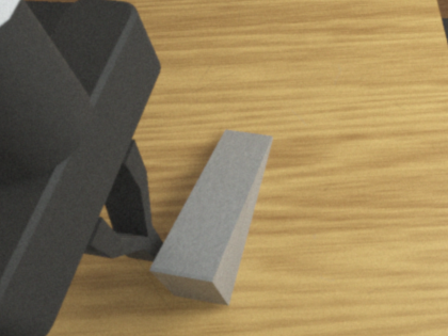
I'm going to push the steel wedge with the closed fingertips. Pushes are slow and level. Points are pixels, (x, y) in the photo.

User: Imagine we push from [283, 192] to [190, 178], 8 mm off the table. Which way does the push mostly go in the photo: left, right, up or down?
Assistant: left

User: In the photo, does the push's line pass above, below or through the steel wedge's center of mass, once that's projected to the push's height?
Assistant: Above it

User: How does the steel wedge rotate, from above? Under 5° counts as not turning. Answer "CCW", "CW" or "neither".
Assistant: CCW
